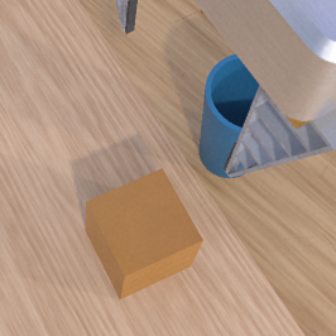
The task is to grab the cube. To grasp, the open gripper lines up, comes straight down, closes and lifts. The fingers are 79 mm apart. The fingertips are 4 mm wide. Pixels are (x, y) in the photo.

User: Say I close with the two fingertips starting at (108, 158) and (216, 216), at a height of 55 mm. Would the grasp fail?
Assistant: Yes.
